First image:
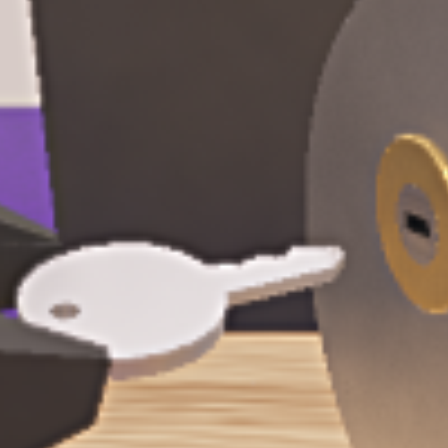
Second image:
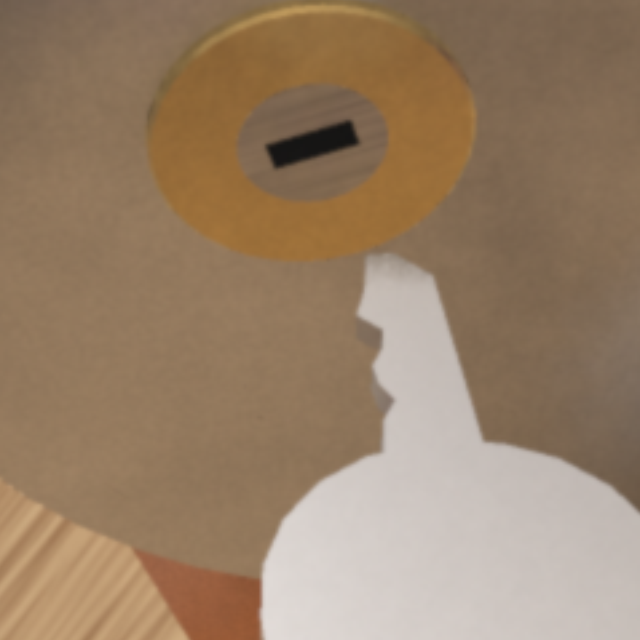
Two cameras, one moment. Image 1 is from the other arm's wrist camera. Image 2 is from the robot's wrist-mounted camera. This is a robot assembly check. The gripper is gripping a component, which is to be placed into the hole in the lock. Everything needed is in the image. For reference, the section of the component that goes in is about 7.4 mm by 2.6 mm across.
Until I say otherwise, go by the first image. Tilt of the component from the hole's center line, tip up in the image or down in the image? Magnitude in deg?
up, 1°
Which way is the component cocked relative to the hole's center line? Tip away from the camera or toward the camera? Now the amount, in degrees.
away, 3°
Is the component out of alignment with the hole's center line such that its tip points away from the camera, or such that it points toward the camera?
away
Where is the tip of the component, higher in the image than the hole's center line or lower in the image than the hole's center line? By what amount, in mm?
lower, 2.3 mm
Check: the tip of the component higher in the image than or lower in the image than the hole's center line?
lower
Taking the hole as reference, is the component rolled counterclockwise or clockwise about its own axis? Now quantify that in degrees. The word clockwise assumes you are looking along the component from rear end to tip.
clockwise, 18°
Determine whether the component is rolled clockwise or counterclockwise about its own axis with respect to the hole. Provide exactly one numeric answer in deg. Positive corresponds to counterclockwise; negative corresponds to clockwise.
-18
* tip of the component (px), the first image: (339, 257)
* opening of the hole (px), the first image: (417, 224)
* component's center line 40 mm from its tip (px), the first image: (84, 317)
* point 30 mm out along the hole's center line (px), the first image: (242, 262)
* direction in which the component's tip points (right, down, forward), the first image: [0.82, -0.16, 0.55]
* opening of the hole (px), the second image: (312, 144)
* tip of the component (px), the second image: (378, 266)
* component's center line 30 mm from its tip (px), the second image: (459, 566)
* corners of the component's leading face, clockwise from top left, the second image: (365, 255), (393, 253), (391, 276), (364, 278)
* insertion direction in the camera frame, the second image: [-0.08, -0.65, 0.75]
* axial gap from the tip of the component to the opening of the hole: 15.7 mm
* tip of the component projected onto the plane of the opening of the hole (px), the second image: (354, 144)
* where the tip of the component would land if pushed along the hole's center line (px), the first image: (428, 237)
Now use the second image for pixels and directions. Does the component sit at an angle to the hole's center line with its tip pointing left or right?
left
